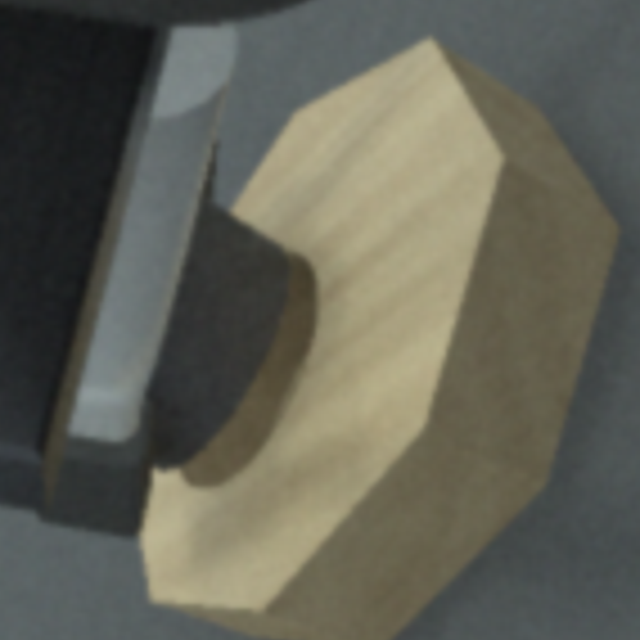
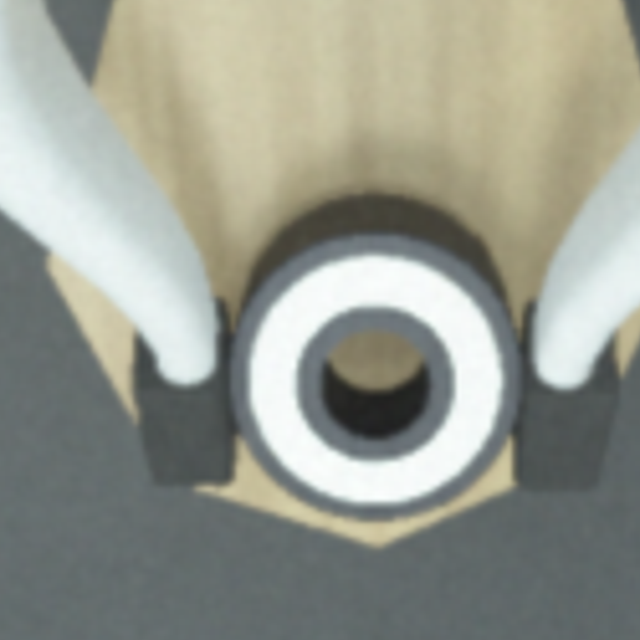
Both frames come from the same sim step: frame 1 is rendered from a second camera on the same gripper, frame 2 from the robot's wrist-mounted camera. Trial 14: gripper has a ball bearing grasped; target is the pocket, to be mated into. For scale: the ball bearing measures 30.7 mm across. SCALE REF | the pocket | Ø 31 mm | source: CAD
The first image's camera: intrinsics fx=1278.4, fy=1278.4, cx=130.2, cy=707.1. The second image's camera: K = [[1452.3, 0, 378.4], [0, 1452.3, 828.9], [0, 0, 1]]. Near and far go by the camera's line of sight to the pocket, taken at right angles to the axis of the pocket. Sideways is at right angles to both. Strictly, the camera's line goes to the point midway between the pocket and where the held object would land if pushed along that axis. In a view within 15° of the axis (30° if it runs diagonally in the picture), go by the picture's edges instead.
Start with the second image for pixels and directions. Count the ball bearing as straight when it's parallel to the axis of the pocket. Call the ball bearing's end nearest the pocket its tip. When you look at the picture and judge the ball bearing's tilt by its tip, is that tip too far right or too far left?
The tip is too far right.
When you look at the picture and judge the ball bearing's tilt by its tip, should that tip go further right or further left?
The tip should go further left.
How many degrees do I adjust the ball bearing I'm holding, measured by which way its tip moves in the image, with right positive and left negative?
-5.5°
